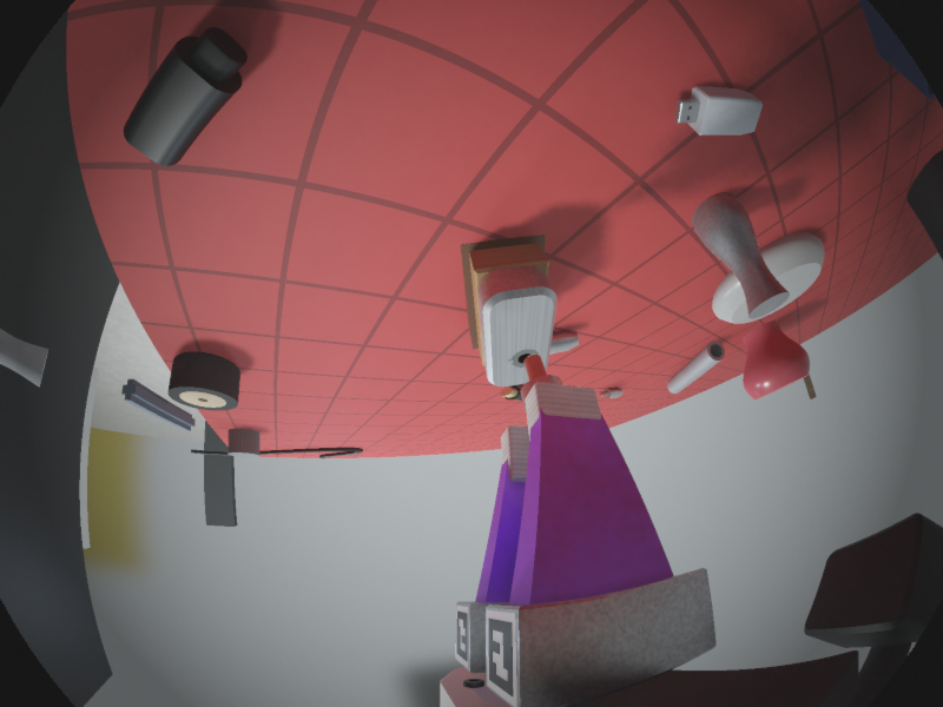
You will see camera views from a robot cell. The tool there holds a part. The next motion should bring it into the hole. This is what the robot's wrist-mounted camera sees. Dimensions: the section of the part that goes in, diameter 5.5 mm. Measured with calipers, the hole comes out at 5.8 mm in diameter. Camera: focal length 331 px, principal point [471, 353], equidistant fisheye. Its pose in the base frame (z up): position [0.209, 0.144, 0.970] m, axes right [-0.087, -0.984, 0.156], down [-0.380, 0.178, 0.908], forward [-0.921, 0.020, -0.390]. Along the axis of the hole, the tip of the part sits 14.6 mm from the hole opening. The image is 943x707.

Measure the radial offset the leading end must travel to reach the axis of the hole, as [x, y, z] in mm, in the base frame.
[-17.9, -1.5, 5.4]
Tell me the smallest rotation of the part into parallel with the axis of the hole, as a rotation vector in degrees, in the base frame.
[0, 0, 0]
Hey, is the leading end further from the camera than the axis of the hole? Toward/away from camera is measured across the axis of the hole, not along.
No
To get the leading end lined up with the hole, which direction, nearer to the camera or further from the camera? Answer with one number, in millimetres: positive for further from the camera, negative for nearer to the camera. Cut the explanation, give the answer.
19
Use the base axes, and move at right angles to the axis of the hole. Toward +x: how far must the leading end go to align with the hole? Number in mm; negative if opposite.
-18
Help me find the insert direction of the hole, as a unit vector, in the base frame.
[-0.29, 0.01, -0.96]
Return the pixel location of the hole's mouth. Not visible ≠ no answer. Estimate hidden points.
[525, 358]
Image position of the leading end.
[531, 358]
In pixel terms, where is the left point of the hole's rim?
[517, 360]
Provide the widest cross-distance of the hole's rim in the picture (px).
15
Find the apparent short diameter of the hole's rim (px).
9
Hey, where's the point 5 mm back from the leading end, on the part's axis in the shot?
[536, 371]
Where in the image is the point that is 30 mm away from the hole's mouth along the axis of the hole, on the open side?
[546, 428]
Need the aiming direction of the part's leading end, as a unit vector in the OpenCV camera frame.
[-0.14, -0.76, 0.64]
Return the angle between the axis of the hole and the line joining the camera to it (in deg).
53
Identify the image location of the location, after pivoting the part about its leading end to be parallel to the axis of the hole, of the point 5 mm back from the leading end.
[536, 371]
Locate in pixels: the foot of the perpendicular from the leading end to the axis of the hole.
[535, 390]
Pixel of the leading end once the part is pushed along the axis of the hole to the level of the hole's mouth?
[520, 324]
